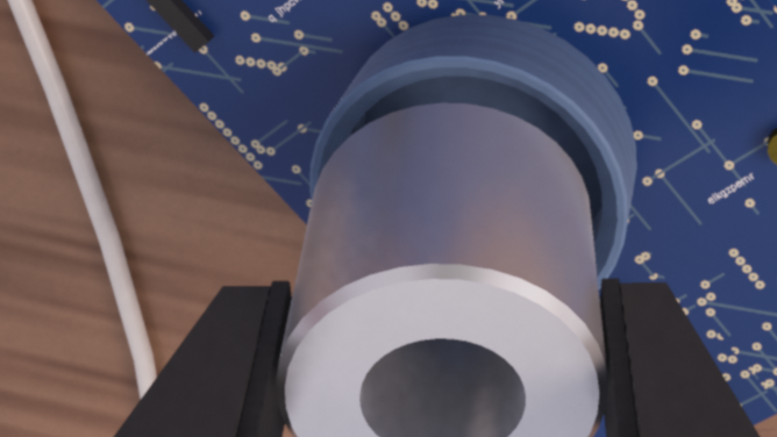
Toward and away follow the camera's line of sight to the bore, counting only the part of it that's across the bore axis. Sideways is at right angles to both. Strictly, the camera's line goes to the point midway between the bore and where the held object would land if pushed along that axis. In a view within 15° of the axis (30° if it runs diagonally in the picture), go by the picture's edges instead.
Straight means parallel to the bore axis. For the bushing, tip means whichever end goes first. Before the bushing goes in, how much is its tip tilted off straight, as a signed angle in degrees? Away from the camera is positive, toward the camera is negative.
-1.9°

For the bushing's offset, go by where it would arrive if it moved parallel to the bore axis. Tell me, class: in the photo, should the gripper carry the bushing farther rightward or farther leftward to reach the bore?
It should carry it farther rightward.

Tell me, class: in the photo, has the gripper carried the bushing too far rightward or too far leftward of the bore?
It has carried it too far leftward.

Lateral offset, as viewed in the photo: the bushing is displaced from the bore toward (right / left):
Left

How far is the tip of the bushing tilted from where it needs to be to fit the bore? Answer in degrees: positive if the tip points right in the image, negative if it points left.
-11.5°
